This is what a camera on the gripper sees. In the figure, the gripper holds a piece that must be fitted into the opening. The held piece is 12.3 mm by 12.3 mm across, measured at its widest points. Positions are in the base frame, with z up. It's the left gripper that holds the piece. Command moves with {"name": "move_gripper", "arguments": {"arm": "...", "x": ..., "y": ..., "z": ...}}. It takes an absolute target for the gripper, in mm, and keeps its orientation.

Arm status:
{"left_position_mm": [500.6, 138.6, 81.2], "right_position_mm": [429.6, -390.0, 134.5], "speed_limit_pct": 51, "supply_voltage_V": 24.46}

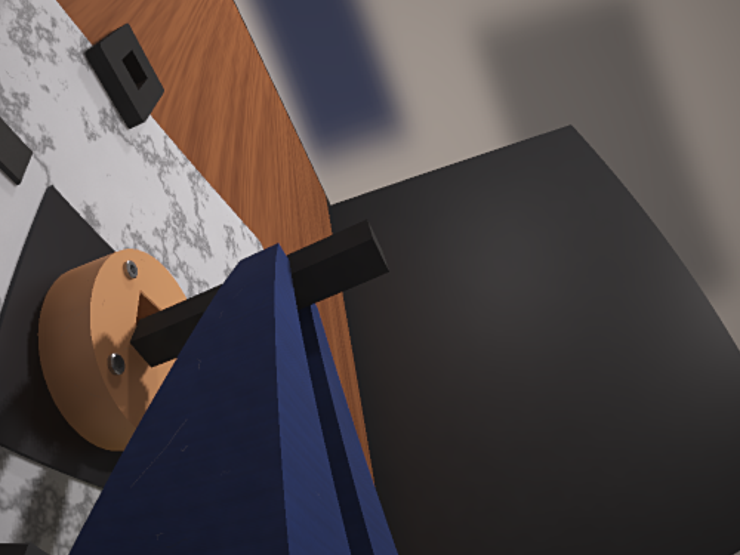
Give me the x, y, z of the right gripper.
[429.6, -390.0, 134.5]

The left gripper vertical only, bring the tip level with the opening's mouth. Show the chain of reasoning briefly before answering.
Now at [500.6, 138.6, 81.2]
Move by [0.0, 0.0, -0.9]
x: 500.6 + 0.0 = 500.6
y: 138.6 + 0.0 = 138.6
z: 81.2 - 0.9 = 80.3
Answer: {"name": "move_gripper", "arguments": {"arm": "left", "x": 500.6, "y": 138.6, "z": 80.3}}

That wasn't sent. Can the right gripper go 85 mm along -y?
{"name": "move_gripper", "arguments": {"arm": "right", "x": 429.6, "y": -475.0, "z": 134.5}}
